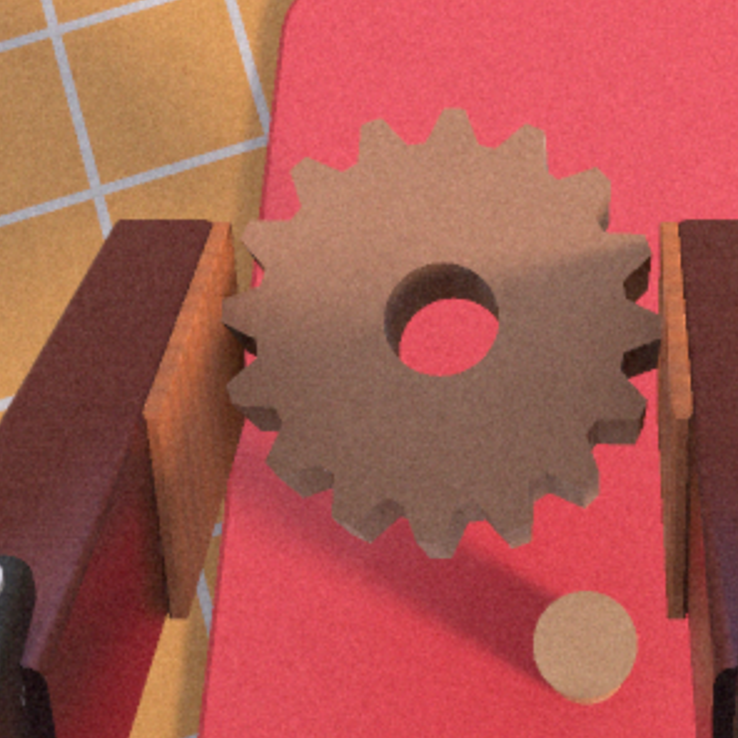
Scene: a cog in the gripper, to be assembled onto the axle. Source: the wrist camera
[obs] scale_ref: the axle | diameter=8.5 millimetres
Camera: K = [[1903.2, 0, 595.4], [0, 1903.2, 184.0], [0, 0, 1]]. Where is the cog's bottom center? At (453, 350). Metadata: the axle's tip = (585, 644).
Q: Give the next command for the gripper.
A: Shift the cog 11 mm right and 24 mm down in the image. Then push it straight on.
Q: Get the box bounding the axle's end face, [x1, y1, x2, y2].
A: [533, 591, 637, 697]
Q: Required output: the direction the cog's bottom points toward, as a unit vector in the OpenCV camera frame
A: [0.00, 0.28, 0.96]
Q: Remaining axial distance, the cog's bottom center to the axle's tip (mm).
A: Can't tell exactly from nearly end-on: about 0 to 15 mm. A side view would help.
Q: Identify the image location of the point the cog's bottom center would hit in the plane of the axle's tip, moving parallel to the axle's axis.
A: (454, 354)
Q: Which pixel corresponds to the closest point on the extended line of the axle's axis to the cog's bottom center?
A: (585, 643)
